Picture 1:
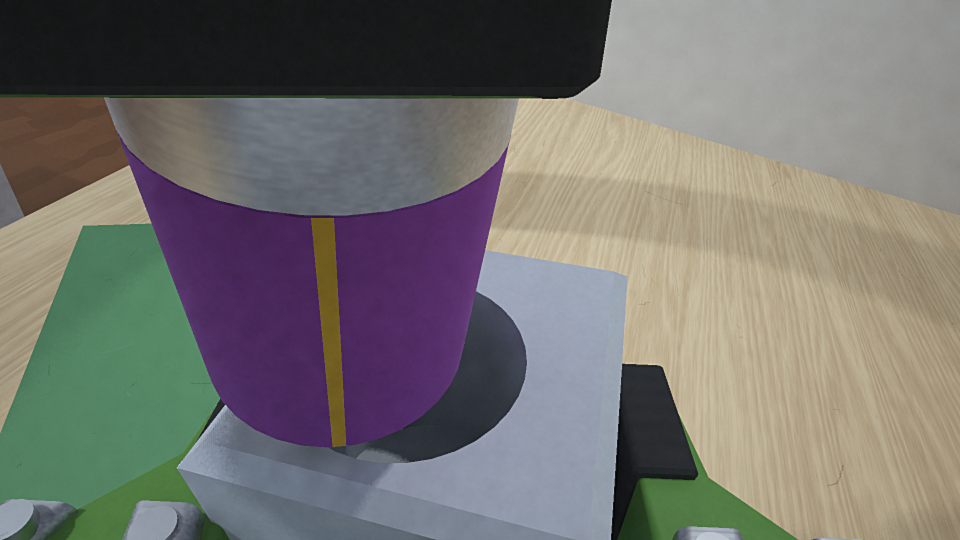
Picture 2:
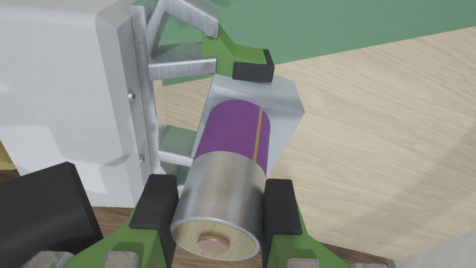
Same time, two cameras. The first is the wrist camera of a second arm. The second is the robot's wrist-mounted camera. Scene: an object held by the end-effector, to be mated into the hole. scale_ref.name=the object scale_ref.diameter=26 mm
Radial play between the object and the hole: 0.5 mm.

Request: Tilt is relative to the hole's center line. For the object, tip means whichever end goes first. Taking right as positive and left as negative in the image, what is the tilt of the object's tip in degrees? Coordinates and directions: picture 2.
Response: 7°

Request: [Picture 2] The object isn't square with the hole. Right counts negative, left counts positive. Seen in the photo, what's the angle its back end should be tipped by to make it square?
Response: -7°

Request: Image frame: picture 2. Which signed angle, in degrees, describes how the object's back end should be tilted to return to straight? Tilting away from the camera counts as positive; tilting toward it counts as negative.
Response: -8°

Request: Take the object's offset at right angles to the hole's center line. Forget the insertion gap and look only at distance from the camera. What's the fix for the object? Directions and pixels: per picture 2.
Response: Move it away from the camera.

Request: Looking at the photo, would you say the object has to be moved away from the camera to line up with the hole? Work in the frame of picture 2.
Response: Yes
